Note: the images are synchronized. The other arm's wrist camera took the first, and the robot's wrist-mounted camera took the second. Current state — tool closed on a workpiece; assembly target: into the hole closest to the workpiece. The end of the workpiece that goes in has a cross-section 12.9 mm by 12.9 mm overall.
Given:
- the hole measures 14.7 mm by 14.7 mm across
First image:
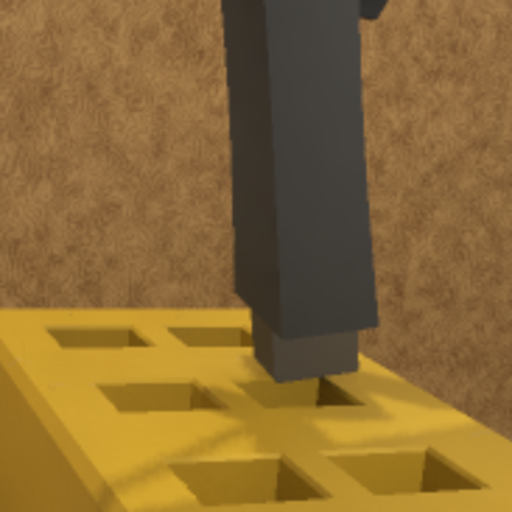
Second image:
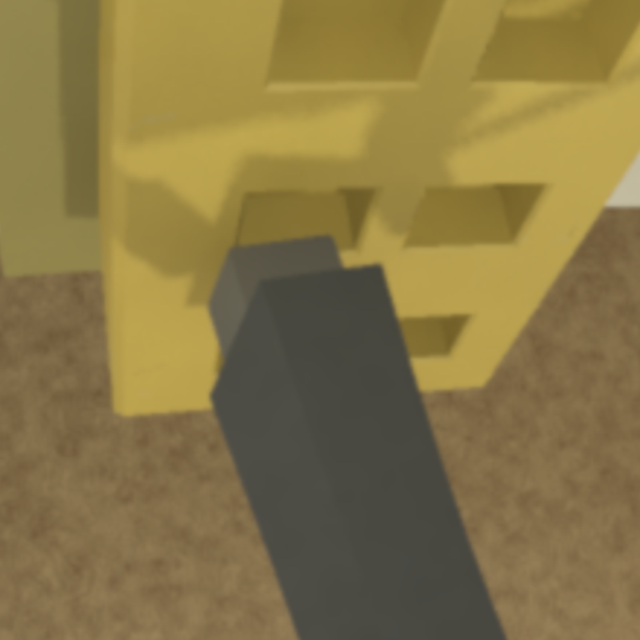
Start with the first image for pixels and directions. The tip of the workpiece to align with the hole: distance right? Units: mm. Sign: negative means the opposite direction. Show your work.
Tip at (305, 365), hole at (294, 390)
Gap along the axis ≈ 2.2 mm
Pushed straight in, it lands at (303, 379)
Its miss has a component of 8.1 px right
Scale that way ≈ 6.67 px/mm
Offset = 8.1 / 6.67 = 1.2 mm
Final answer: -1.2
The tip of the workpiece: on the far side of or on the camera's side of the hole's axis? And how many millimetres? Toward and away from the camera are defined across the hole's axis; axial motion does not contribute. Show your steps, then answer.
The first image: tip at (305, 365), hole at (294, 390)
The second image: tip at (267, 268), hole at (304, 226)
Let g be the gap along the axis, d the offset away from the first image's camera, and s the offset to the right in the first image
s ≈ 1.2 mm
In the first image it looks 3.9 mm out along the axis: 0.96 g + 0.27 d = 3.9
In the second image it looks -5.2 mm across the axis (right is positive): -0.61 d - 0.79 s = -5.2
Solving: g = 2.1 mm, d = 7.0 mm
Final answer: 7.0 mm to the far side
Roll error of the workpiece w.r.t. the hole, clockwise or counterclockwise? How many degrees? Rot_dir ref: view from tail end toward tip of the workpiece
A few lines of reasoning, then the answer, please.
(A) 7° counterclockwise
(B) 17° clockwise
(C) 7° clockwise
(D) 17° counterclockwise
Across its tip, its midline runs from (266, 371) to (343, 360)
Matched to the hole, that would run from (267, 372) to (341, 359)
So it's rolled about 7° clockwise
Final answer: C
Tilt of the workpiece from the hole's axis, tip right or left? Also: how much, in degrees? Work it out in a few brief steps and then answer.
Tip at (305, 365)
50 mm back along its center line: (287, 19)
If it were straight, that would be at (339, 20)
The difference has a component of 52.1 px left
At about 7.22 px/mm, that's 52.1 / 7.22 = 7.2 mm
Its tail end leans asin(7.2 / 50) = 8° that way, so its tip points right
Final answer: 8° right
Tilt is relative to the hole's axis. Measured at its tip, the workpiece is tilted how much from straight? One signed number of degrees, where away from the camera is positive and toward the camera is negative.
+4°
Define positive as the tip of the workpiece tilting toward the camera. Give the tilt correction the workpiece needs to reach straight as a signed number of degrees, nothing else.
4
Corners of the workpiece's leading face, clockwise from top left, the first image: (256, 359), (331, 349), (356, 372), (276, 383)
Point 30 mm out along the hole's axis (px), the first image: (314, 184)
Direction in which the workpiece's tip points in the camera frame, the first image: [0.06, 0.93, 0.36]
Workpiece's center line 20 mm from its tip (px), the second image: (317, 419)
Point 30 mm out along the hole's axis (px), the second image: (344, 468)
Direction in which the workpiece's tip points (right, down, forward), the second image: [-0.34, -0.89, 0.29]
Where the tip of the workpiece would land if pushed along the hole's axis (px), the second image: (265, 252)
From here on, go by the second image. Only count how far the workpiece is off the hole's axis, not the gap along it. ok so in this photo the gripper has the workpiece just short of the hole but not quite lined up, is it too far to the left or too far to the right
too far to the left
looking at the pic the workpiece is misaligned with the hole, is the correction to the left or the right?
to the right
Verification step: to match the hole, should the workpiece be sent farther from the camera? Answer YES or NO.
NO
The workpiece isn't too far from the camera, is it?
Yes, it is.
